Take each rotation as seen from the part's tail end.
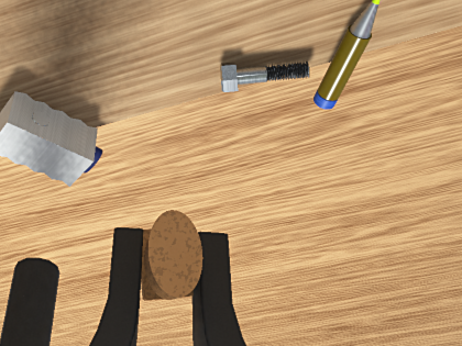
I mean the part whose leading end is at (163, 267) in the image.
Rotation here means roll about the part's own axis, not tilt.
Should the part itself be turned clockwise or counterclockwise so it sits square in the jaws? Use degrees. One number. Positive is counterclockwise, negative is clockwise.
-8
